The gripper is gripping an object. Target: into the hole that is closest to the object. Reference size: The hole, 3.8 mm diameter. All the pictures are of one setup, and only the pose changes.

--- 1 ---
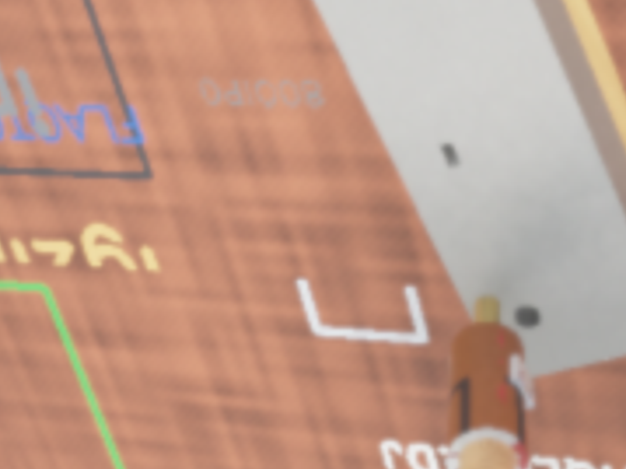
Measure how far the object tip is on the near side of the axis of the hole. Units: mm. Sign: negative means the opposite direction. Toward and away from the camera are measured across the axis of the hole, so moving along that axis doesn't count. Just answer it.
+0.6

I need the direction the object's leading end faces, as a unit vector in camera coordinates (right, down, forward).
[0.00, -0.46, 0.89]

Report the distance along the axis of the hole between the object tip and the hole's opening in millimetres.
0.4 mm

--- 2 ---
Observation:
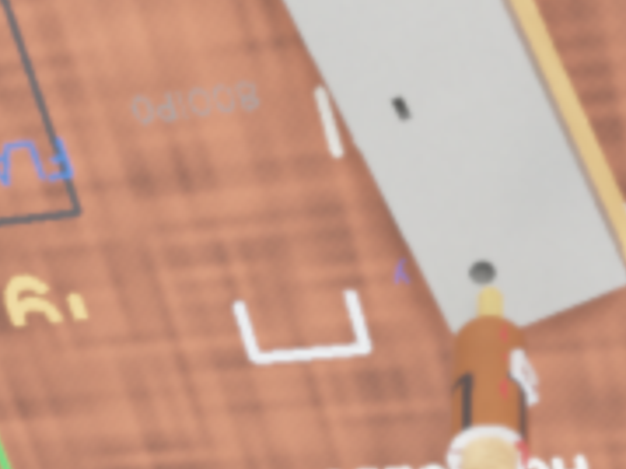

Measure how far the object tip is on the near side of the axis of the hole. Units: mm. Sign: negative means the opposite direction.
0.0

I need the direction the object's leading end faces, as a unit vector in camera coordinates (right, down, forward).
[0.01, -0.49, 0.87]

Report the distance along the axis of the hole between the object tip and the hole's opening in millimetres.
7.7 mm

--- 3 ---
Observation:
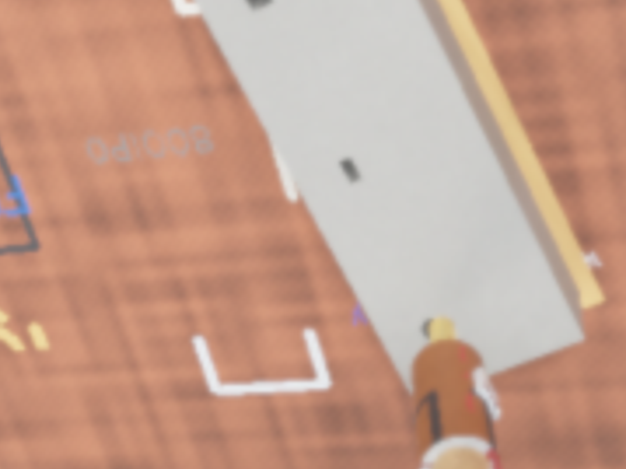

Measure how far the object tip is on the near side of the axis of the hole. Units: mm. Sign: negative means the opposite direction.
+2.2

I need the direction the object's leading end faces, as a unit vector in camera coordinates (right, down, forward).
[-0.09, -0.40, 0.91]

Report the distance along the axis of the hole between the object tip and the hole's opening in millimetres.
3.1 mm
